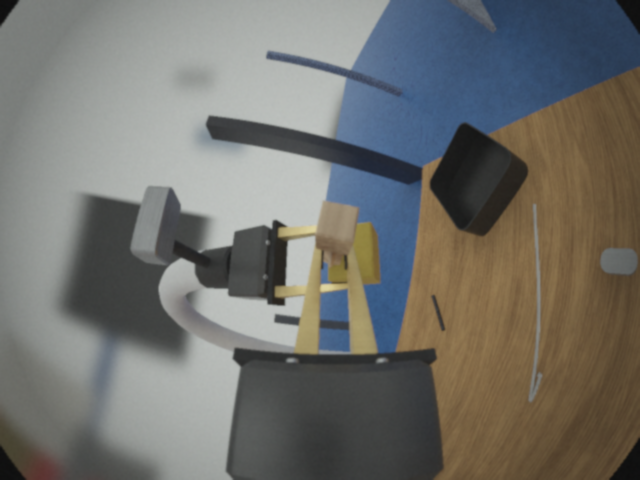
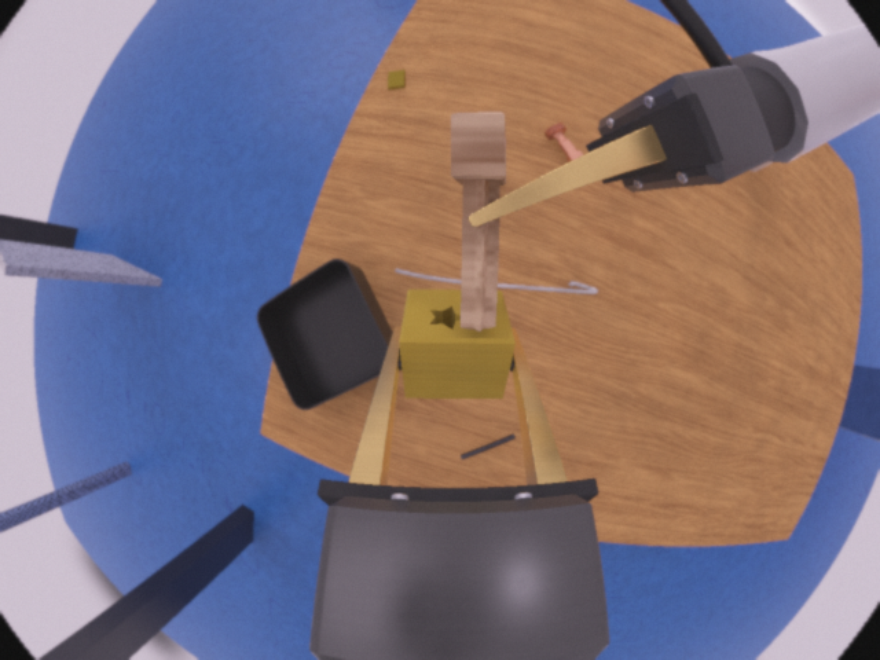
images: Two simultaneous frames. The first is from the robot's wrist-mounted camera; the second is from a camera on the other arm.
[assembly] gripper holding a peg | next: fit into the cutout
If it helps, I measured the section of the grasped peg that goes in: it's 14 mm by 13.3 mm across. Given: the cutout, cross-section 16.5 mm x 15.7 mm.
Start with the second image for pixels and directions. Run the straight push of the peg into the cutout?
Not yet. Swing the peg's rear end 21.7° toward the camera, pivoting on its tip. Turn it 11.6° counterclockwise, as seen from its rear end. Shift the peg 12.8 mm left and 9.1 mm away from the camera. Then slide it straight in.
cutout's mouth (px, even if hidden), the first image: [344, 245]
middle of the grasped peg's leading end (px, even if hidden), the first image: [331, 260]
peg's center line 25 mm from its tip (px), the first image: [333, 252]
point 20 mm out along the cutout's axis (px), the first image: [336, 238]
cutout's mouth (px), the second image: [446, 317]
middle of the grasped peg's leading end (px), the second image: [476, 327]
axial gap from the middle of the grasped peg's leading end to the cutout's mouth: 2.9 mm
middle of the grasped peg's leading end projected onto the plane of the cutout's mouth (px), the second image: [476, 332]
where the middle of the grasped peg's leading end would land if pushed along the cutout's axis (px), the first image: [332, 261]
